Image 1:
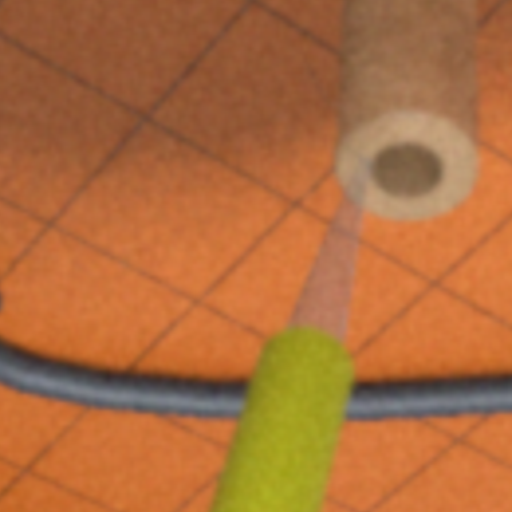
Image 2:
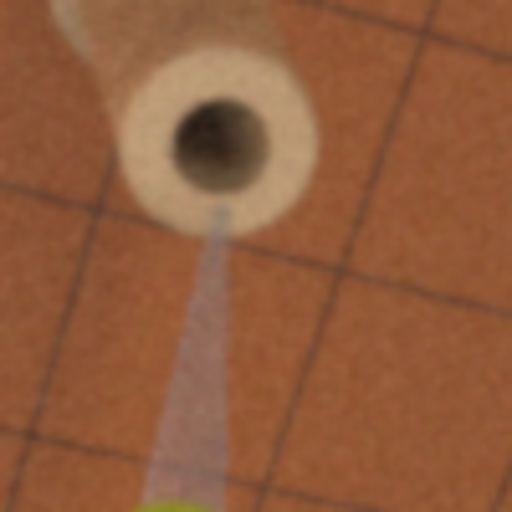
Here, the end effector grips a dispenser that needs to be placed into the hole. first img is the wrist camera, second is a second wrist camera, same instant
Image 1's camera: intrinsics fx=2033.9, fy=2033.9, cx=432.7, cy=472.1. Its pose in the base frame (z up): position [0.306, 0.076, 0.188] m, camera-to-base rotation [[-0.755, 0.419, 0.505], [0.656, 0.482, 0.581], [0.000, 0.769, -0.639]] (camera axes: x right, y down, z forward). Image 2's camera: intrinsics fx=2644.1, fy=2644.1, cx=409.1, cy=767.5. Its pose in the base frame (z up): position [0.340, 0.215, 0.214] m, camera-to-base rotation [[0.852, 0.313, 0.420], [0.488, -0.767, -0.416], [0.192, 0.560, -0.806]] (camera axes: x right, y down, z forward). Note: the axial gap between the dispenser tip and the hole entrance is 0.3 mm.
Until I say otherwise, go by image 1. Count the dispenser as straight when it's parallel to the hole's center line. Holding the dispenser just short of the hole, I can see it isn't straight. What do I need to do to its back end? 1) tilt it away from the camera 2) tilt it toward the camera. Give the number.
1

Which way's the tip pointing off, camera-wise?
Away from the camera.

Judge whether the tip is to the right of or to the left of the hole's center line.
Left

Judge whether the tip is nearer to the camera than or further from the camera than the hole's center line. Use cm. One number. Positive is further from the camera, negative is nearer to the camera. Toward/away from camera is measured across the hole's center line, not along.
-0.14

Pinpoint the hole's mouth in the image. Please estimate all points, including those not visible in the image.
x=406, y=170

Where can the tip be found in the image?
x=364, y=160

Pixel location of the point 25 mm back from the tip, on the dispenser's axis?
x=324, y=301

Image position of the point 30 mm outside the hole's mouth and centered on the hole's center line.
x=403, y=420

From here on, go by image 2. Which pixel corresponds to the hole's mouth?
x=221, y=147

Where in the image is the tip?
x=222, y=208

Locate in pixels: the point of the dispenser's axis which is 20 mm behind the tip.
x=198, y=391

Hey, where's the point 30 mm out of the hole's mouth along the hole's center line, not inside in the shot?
x=293, y=344

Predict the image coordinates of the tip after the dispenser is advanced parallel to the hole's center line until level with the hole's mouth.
x=221, y=206

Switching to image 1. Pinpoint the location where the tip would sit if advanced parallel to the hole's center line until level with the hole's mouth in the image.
x=364, y=158

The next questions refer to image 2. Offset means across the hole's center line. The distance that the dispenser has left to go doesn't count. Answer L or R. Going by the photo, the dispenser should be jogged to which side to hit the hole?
R

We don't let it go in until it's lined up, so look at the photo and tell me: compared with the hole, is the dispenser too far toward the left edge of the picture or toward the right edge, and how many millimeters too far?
Toward the left edge, 1.3 mm
